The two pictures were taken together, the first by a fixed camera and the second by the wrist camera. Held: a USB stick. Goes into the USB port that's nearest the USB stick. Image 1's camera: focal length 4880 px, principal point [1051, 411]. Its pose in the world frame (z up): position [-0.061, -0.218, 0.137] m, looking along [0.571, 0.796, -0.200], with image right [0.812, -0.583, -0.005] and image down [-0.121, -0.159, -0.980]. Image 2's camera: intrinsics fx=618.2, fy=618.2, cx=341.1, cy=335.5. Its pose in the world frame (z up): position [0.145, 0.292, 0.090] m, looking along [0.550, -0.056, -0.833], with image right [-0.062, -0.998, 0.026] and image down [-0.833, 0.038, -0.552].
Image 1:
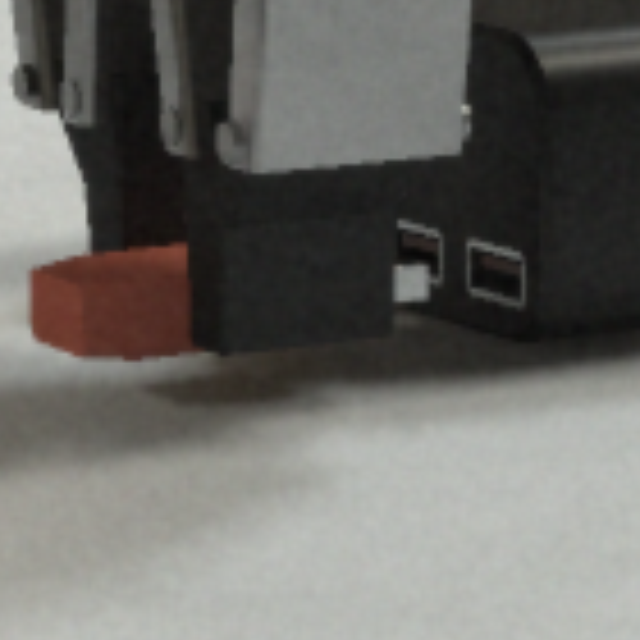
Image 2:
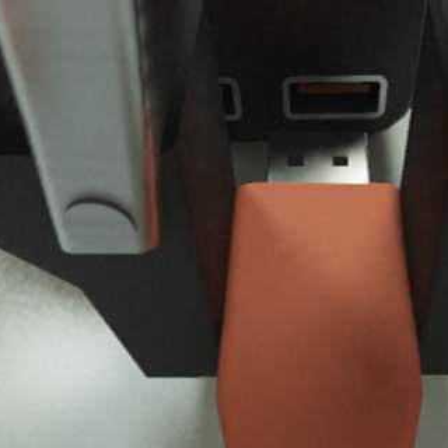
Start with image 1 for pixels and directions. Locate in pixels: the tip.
[406, 274]
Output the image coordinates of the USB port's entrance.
[495, 273]
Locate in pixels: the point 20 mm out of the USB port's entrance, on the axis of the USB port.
[345, 291]
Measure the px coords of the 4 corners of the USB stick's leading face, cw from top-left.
[383, 248], [428, 262], [429, 300], [384, 285]
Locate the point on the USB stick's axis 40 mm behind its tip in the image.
[88, 309]
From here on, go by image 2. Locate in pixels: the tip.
[318, 144]
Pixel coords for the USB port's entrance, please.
[334, 97]
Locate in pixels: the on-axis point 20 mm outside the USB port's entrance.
[344, 201]
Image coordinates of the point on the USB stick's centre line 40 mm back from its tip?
[320, 433]
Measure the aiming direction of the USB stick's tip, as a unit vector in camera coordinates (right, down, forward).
[-0.03, -0.83, 0.55]
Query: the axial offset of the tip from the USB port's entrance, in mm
10.5 mm
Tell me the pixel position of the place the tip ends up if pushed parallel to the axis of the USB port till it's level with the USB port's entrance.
[314, 93]
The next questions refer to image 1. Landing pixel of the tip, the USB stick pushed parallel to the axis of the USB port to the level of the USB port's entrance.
[484, 264]
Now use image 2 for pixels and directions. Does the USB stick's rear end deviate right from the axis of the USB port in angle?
no
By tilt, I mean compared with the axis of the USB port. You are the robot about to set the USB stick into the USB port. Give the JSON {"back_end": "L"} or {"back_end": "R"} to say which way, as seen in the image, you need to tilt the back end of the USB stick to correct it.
{"back_end": "R"}
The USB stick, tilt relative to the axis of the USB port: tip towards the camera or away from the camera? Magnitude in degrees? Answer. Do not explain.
0°
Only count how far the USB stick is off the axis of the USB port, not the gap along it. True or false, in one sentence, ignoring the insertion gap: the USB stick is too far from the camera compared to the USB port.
False, it is not too far from the camera.
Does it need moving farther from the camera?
Yes.
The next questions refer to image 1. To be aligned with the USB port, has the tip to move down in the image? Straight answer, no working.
yes
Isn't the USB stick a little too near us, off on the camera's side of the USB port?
No
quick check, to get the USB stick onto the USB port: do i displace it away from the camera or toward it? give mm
toward the camera, 2.5 mm
